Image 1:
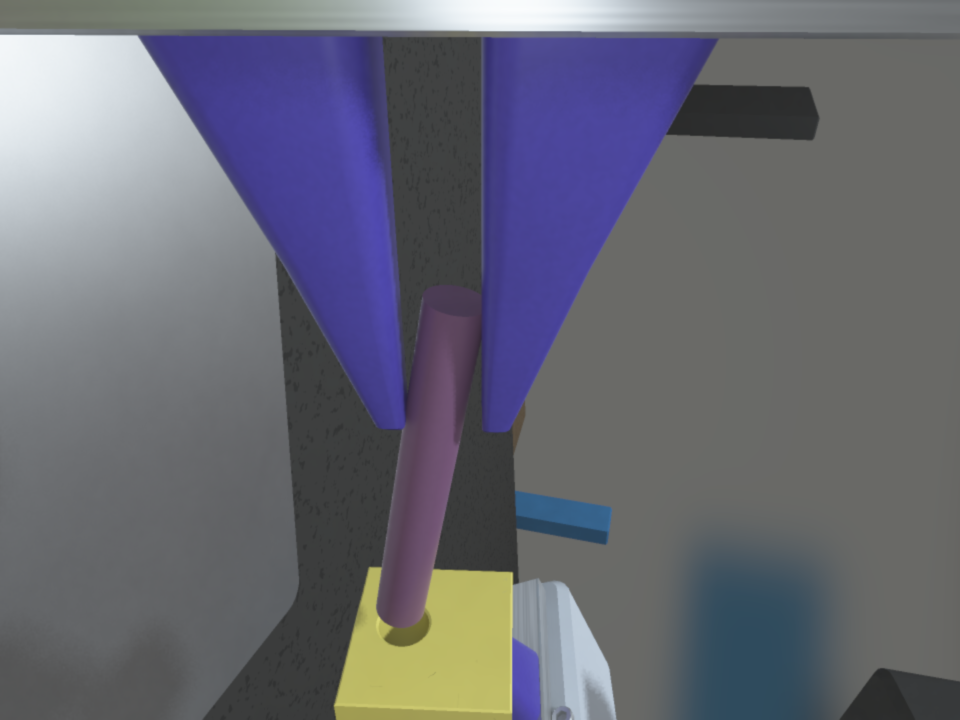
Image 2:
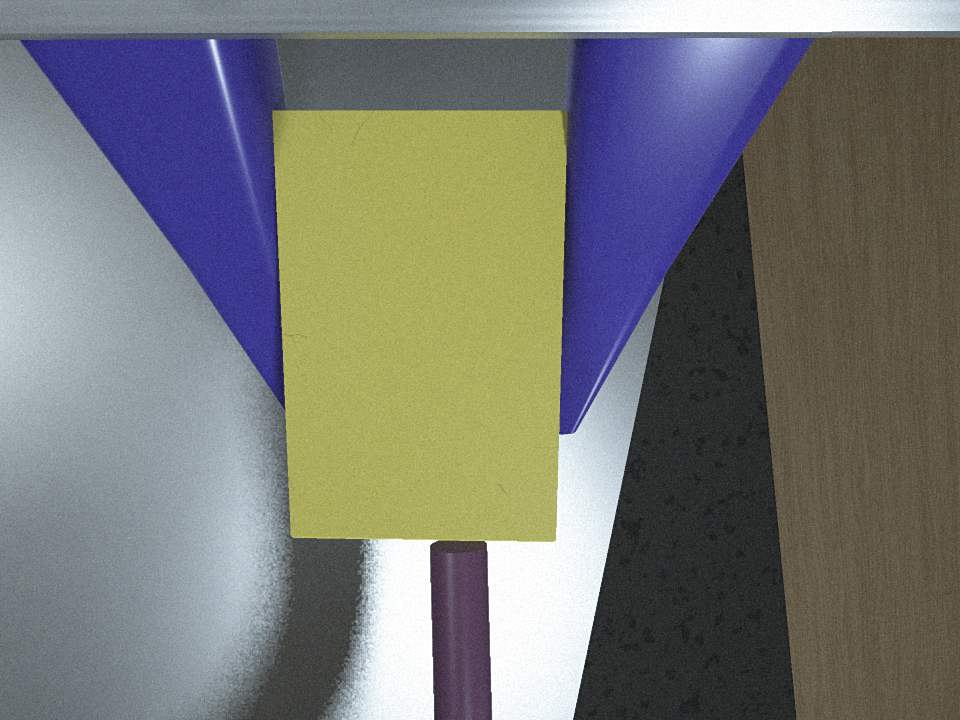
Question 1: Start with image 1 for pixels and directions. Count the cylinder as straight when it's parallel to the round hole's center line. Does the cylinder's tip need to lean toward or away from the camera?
It needs to lean toward the camera.
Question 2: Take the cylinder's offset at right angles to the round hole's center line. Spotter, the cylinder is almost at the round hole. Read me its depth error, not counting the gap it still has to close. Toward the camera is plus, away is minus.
+3.8 mm
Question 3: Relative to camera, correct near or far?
Far
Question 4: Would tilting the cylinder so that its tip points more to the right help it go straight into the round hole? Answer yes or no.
yes
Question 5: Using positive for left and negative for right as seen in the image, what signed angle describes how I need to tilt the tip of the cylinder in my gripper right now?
-10°
